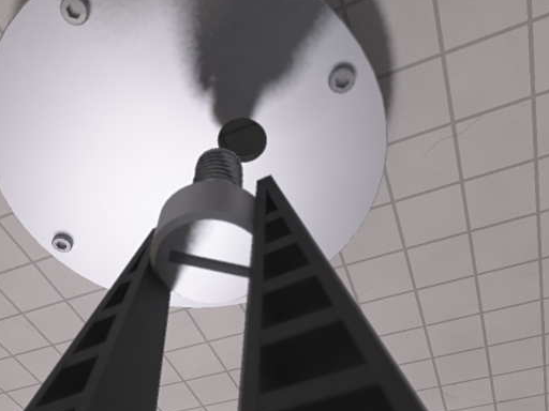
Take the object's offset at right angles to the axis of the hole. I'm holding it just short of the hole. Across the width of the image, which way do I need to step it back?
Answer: To the right.
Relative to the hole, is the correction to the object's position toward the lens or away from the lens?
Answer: Toward the lens
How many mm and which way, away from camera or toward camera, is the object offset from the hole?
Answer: 0.7 mm away from the camera.
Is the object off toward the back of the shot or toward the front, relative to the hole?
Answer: Toward the back
